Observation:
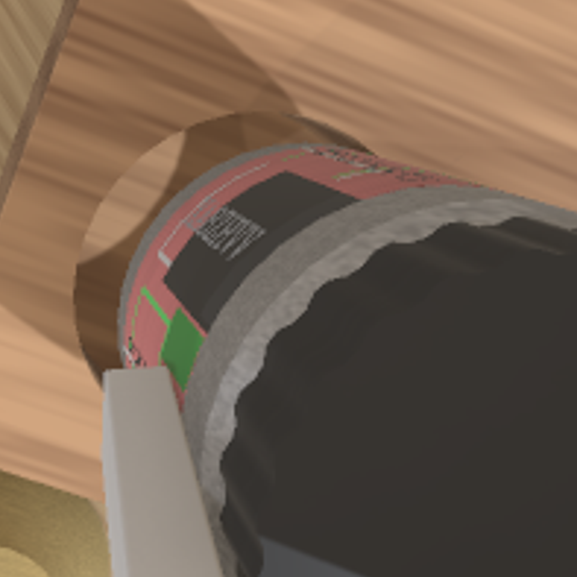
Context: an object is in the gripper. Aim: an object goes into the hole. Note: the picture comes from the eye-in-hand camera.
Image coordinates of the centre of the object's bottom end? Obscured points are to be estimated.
[285, 315]
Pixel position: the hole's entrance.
[250, 294]
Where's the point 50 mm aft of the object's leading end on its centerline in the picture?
[443, 448]
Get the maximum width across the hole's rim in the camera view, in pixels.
363 px
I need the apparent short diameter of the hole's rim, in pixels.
334 px
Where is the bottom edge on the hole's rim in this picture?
[240, 459]
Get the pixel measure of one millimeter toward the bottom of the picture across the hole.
6.6
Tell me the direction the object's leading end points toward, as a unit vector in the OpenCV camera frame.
[-0.06, -0.30, 0.95]
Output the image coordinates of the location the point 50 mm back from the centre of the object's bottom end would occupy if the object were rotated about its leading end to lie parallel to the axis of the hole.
[443, 445]
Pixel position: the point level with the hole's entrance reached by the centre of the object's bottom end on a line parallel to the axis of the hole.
[266, 300]
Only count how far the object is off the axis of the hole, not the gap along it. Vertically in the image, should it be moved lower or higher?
Higher
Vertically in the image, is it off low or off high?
Low
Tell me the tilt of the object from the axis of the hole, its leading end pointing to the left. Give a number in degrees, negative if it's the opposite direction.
0
